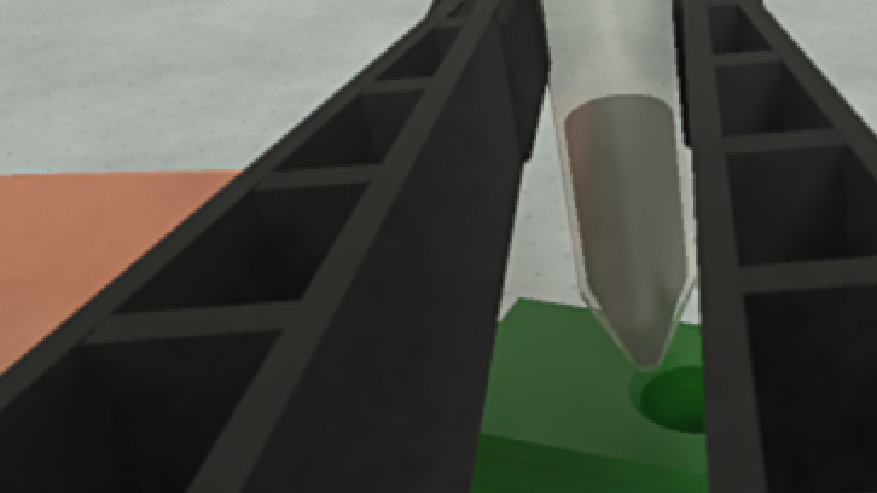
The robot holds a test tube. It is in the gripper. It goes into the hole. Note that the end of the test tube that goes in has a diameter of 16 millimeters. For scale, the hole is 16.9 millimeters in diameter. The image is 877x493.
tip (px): (647, 362)
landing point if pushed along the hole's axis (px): (647, 402)
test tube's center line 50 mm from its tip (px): (609, 36)
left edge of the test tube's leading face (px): (633, 362)
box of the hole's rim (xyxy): [640, 356, 756, 425]
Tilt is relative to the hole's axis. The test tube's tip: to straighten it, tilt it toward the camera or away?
Toward, by 8.1°.
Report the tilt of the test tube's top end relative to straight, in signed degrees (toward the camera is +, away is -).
+8.1°
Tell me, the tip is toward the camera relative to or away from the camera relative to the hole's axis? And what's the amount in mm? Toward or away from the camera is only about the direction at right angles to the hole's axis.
toward, 3.3 mm
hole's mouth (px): (698, 388)
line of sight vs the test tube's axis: 48.7 degrees
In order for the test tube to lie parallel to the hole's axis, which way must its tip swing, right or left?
left
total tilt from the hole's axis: 9.5 degrees
